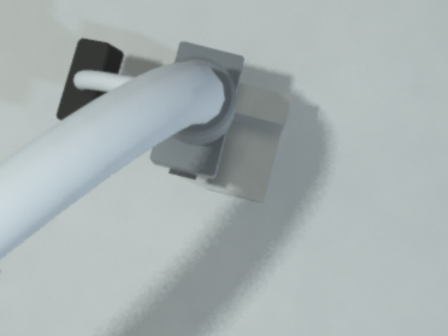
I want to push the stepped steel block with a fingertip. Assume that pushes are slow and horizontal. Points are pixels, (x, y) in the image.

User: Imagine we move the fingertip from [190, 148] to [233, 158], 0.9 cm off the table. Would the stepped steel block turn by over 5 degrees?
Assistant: Yes
